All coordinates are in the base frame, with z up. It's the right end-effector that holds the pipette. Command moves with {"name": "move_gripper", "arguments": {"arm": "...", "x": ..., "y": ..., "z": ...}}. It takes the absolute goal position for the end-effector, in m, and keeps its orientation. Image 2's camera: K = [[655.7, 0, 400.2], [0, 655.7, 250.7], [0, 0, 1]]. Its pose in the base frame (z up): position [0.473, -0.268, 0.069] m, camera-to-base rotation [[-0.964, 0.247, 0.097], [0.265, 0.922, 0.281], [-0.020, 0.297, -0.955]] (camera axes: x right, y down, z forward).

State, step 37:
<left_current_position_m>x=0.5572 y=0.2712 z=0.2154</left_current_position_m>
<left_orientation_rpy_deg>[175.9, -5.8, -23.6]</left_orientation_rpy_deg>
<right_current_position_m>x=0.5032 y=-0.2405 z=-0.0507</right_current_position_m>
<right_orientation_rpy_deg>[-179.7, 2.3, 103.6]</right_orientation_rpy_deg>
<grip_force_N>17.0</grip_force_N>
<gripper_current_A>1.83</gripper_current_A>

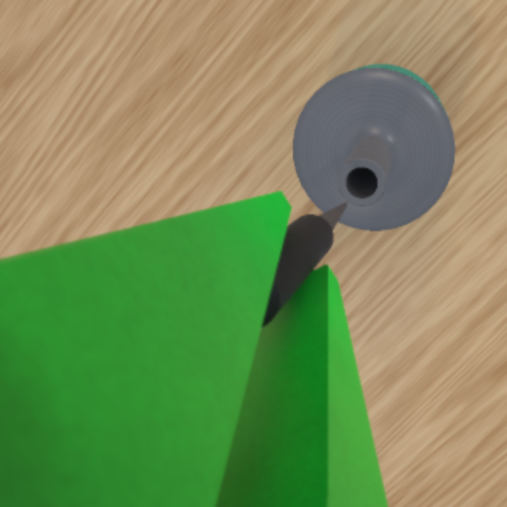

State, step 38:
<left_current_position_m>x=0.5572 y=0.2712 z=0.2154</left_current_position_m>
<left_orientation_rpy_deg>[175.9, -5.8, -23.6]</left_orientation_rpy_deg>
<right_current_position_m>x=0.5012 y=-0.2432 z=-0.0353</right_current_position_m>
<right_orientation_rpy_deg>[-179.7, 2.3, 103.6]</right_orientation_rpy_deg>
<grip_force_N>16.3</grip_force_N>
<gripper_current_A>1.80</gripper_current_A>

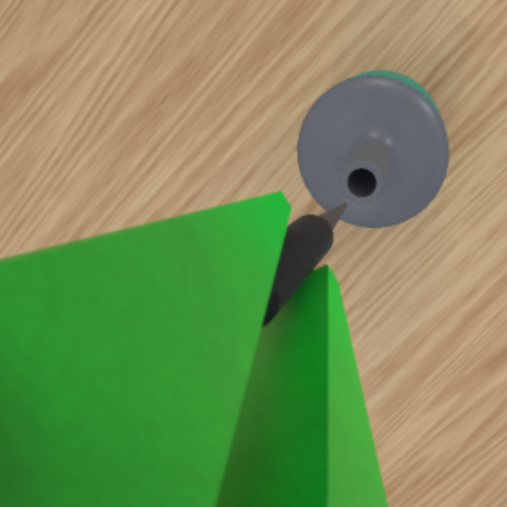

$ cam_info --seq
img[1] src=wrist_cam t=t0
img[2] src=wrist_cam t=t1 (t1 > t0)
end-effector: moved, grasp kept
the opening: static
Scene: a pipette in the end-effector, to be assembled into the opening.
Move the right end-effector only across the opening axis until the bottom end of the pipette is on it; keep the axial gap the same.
{"name": "move_gripper", "arguments": {"arm": "right", "x": 0.4984, "y": -0.2436, "z": -0.0353}}
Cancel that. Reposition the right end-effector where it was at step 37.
{"name": "move_gripper", "arguments": {"arm": "right", "x": 0.5032, "y": -0.2405, "z": -0.0507}}
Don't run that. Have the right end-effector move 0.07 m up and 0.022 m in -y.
{"name": "move_gripper", "arguments": {"arm": "right", "x": 0.5012, "y": -0.2652, "z": 0.0347}}
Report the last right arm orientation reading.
[-179.7, 2.3, 103.6]
